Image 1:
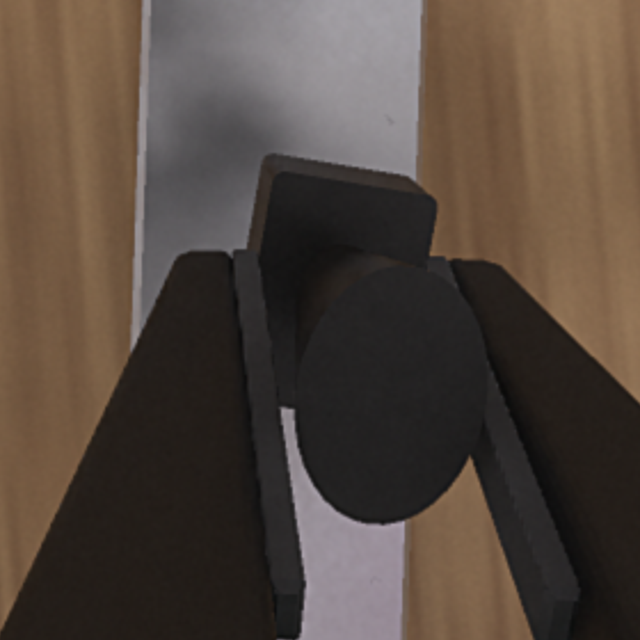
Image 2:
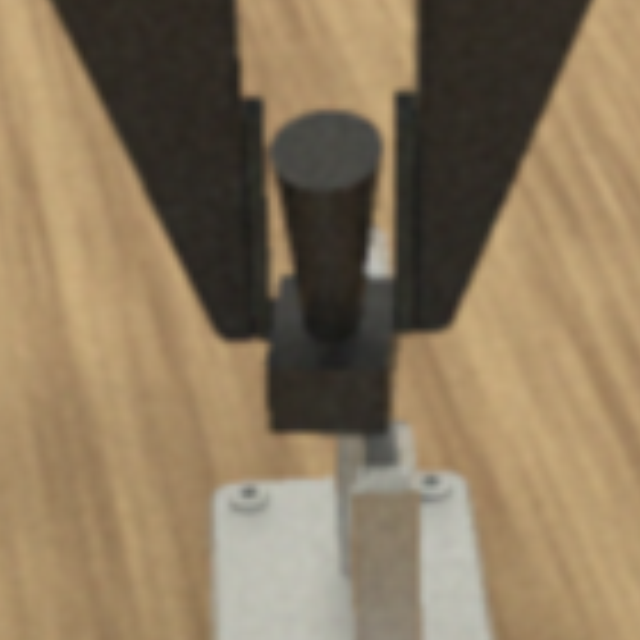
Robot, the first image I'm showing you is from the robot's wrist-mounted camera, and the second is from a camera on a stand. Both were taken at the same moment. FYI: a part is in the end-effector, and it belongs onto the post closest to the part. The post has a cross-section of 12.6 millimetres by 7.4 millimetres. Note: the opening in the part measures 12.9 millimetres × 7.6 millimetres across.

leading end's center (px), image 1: (320, 269)
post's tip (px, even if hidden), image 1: (366, 388)
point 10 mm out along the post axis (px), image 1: (388, 424)
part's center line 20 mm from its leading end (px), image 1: (360, 341)
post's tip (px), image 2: (381, 444)
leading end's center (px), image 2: (334, 387)
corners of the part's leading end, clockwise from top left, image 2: (282, 338), (400, 342), (389, 438), (266, 435)
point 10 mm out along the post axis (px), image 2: (379, 367)
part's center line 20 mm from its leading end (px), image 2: (329, 236)
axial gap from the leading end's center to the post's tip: 1.1 mm
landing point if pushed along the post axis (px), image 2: (335, 396)
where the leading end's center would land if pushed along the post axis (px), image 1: (318, 267)
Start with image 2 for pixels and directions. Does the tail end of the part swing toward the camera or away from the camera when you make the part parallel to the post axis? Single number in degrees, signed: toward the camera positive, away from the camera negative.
-3.0
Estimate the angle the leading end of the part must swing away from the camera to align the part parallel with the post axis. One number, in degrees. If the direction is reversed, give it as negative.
-3.0
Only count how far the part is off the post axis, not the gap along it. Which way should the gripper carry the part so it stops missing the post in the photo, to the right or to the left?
It should carry it to the right.
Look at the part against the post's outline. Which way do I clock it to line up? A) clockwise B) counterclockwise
B
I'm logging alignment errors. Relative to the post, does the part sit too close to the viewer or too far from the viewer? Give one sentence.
It sits too far from the viewer.
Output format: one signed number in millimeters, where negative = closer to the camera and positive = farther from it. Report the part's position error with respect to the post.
10.2
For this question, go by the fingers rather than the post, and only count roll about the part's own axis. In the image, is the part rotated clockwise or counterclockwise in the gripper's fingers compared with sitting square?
clockwise
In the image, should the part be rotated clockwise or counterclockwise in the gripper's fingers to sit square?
counterclockwise
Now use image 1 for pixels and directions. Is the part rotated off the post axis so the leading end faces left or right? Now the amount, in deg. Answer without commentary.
0.0 degrees
